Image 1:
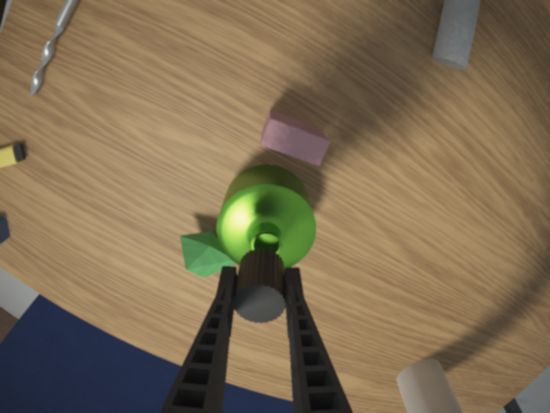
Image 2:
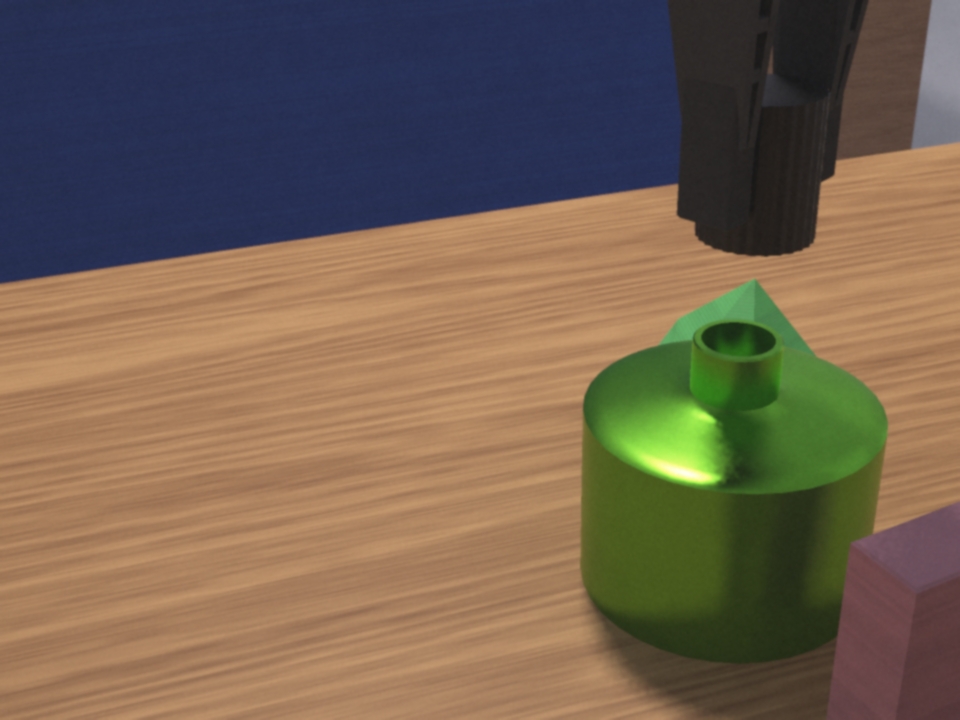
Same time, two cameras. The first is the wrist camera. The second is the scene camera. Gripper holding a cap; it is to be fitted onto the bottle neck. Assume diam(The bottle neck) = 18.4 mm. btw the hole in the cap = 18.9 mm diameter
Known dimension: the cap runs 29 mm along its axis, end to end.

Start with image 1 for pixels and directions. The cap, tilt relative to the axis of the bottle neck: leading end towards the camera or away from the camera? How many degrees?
towards, 1 deg
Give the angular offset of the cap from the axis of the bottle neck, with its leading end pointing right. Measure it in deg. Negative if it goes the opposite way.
2
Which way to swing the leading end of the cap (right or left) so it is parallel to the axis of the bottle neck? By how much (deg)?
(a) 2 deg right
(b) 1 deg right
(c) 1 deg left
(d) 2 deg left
d
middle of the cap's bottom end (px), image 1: [261, 267]
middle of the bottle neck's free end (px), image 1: [266, 245]
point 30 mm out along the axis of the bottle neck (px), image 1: [266, 276]
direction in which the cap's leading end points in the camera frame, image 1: [0.01, -0.42, 0.91]
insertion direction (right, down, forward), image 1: [-0.02, -0.40, 0.92]
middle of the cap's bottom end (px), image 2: [754, 234]
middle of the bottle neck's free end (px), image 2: [738, 338]
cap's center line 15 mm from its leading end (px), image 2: [760, 160]
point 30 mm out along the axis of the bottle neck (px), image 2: [749, 200]
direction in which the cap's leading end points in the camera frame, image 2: [0.02, 0.89, 0.45]
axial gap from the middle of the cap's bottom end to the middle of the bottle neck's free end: 22 mm
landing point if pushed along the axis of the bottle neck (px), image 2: [745, 335]
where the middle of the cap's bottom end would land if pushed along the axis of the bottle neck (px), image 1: [262, 244]
